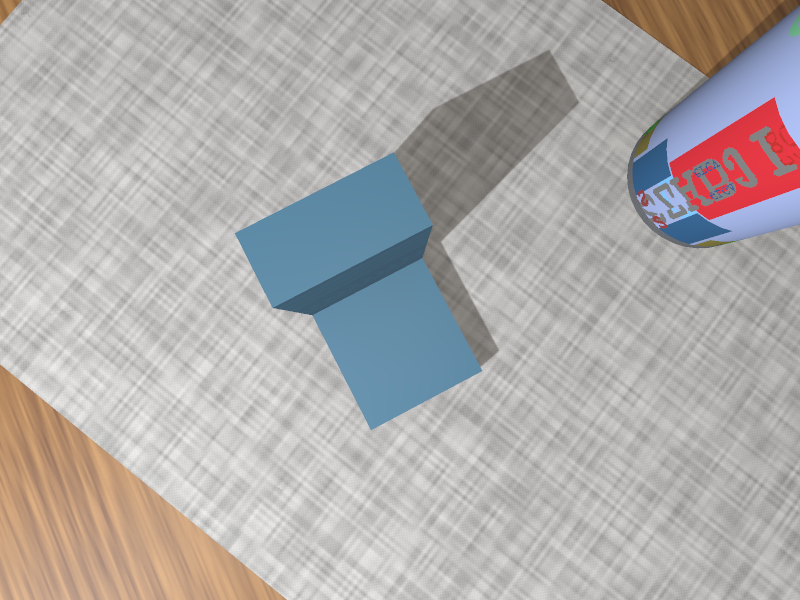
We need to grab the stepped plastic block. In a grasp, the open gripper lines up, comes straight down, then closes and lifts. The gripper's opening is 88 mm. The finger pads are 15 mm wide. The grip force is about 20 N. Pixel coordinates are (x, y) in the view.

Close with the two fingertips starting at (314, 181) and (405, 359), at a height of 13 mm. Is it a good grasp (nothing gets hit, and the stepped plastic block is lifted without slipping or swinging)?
Yes
